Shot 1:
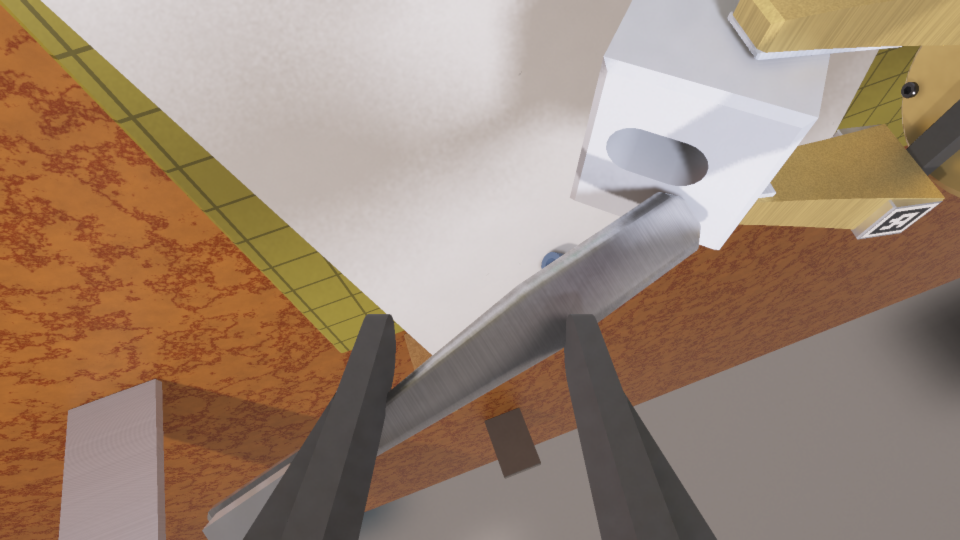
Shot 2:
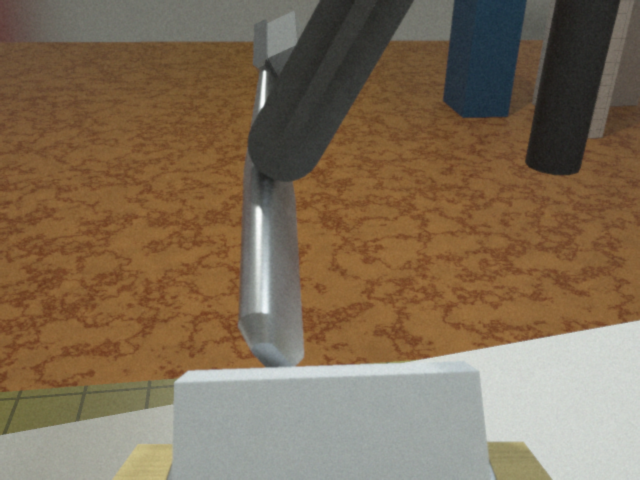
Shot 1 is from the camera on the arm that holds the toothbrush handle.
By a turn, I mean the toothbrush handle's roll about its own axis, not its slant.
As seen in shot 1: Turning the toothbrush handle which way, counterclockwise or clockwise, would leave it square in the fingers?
counterclockwise
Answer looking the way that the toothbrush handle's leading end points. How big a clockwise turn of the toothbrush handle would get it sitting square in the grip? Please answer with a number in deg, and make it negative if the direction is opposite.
-23.6
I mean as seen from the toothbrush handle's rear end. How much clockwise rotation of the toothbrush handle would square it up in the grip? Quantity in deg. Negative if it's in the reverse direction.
-23.6
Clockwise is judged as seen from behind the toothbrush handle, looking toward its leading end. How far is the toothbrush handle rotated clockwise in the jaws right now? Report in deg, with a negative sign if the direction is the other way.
23.6
